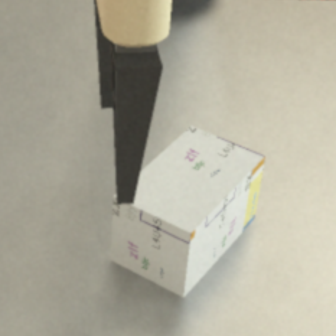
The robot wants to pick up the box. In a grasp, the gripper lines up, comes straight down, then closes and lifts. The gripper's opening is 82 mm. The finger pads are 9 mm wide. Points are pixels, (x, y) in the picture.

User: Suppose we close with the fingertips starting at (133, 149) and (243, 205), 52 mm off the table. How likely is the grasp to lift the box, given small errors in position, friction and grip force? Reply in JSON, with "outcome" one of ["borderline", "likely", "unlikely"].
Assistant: {"outcome": "borderline"}
